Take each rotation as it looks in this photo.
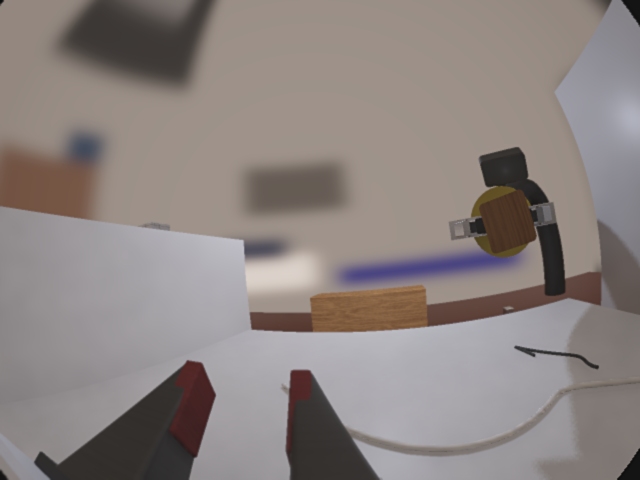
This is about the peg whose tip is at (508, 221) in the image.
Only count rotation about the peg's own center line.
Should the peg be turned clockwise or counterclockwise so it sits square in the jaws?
Clockwise
